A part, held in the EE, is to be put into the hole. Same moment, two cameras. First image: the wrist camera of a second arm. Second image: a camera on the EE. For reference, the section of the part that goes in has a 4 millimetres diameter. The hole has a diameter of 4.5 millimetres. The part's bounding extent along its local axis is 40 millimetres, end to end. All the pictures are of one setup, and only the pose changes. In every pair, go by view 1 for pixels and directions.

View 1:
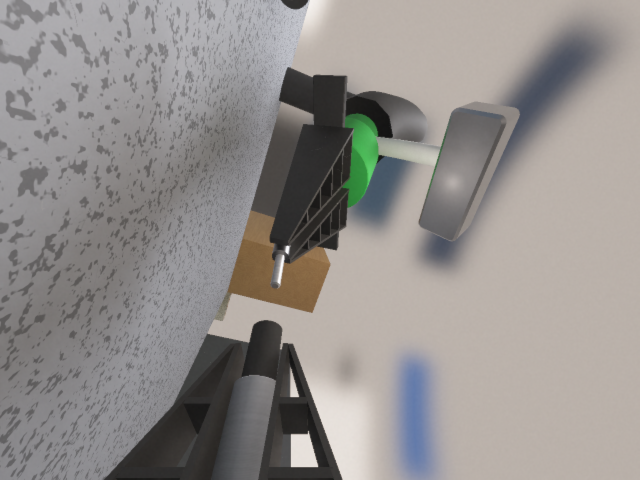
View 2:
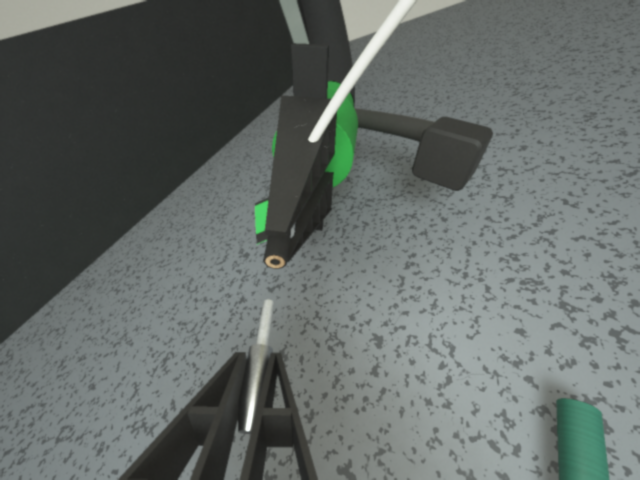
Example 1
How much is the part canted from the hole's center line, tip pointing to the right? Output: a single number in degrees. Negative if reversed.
0

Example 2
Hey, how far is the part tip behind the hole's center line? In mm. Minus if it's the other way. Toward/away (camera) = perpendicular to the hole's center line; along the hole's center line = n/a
-0.2

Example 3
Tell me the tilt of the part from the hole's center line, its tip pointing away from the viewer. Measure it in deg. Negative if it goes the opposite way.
0

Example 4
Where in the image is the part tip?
(275, 286)

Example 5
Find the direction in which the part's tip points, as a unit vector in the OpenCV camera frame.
[0.00, 0.62, -0.79]

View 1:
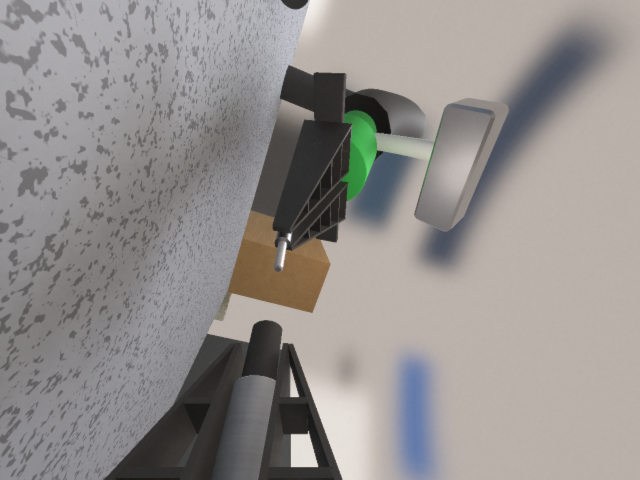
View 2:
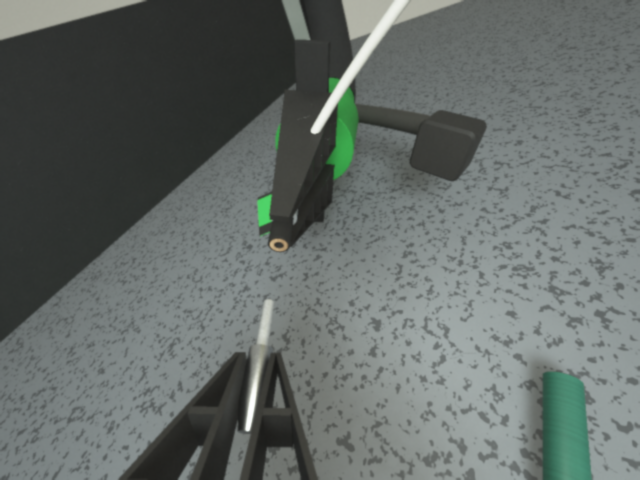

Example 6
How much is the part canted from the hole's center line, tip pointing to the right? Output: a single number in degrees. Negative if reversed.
0

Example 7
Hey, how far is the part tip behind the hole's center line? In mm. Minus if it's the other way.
0.0

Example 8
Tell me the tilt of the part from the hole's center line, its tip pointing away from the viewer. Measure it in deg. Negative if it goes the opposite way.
0

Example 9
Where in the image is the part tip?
(278, 269)

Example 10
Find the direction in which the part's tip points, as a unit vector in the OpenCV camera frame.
[0.00, 0.62, -0.79]
